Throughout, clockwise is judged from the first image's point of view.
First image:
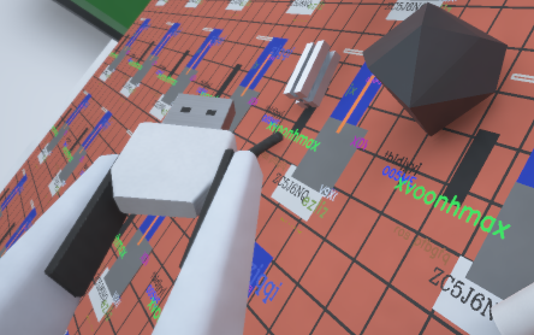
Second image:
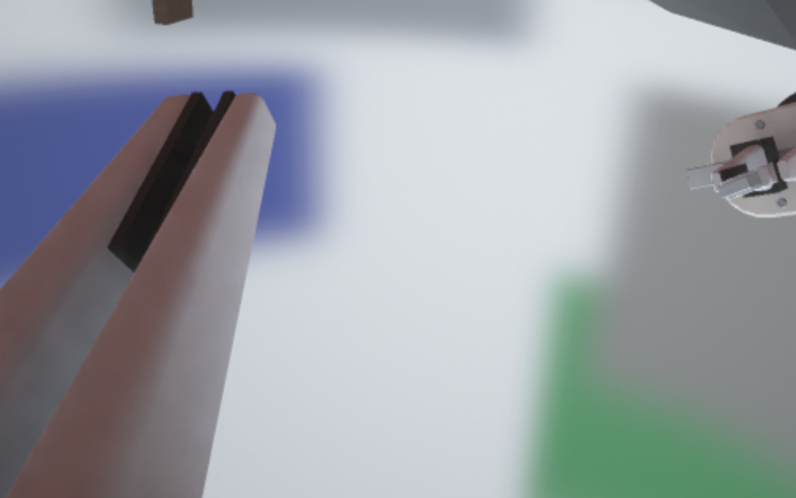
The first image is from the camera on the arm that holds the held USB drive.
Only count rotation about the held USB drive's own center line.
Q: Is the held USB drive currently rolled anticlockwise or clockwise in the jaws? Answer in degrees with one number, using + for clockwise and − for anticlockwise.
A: 11
